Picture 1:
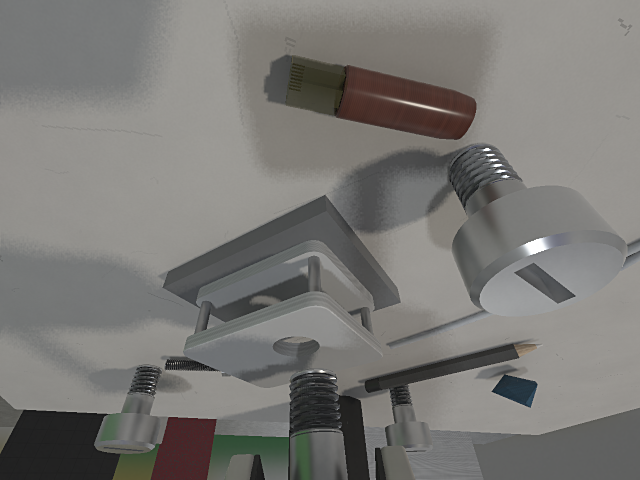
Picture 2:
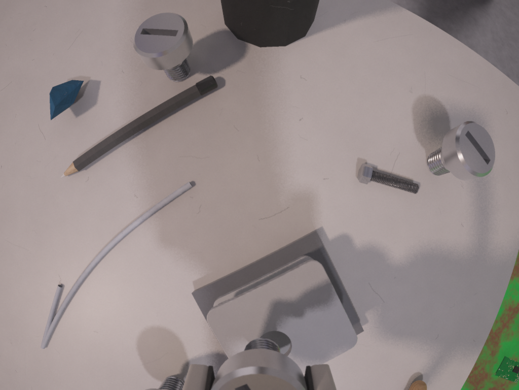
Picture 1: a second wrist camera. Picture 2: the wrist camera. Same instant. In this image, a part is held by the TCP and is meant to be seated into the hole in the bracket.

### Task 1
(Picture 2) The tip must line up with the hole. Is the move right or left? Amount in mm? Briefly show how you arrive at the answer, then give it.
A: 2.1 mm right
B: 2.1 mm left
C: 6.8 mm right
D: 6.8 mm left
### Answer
Tip at (262, 353), hole at (274, 346)
Gap along the axis ≈ 12.5 mm
Pushed straight in, it lands at (262, 344)
Its miss has a component of 11.8 px left
Scale that way ≈ 1.74 px/mm
Offset = 11.8 / 1.74 = 6.8 mm
Answer: C
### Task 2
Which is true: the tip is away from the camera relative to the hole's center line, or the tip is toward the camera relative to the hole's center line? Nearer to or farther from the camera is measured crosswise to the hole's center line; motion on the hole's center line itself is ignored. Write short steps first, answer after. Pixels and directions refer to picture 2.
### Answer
Picture 2: tip at (262, 353), hole at (274, 346)
Picture 1: tip at (313, 376), hole at (296, 346)
Let g be the gap along the axis, d the offset away from picture 2's camera, and s the offset to the right in picture 2
s ≈ -6.7 mm
In picture 2 it looks 2.8 mm out along the axis: 0.4 g + 0.92 d + 0.04 s = 2.8
In picture 1 it looks 11.7 mm out along the axis: 0.92 g - 0.39 d + 0.08 s = 11.7
Solving: g = 12.4 mm, d = -2.1 mm
Answer: Toward
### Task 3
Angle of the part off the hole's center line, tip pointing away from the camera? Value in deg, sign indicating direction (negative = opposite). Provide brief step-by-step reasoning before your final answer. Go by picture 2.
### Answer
If it were straight, the part would be seen about 25° from end-on
It's seen about 25° from end-on
Its rear end leans 25 - 25 = 0°
Answer: 0
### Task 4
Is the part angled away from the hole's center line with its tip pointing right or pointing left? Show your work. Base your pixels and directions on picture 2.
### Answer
Tip at (262, 353)
30 mm back along its center line: (260, 380)
If it were straight, that would be at (263, 379)
The difference has a component of 2.5 px left
At about 2.28 px/mm, that's 2.5 / 2.28 = 1.1 mm
Its rear end leans asin(1.1 / 30) = 2° that way, so its tip points right
Answer: Right
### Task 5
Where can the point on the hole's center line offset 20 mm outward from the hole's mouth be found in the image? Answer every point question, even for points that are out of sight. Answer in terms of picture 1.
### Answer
(295, 396)
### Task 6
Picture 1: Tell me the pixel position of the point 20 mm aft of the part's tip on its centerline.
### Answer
(316, 432)
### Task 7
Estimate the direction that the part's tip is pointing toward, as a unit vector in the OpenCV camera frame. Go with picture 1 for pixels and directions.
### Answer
[-0.07, -0.73, 0.67]
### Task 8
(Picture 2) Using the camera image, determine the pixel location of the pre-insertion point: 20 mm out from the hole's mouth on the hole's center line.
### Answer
(276, 361)
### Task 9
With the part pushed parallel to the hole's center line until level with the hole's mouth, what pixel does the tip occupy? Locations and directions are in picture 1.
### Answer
(312, 347)
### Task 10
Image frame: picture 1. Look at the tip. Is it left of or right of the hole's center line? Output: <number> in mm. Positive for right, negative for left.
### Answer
7.0
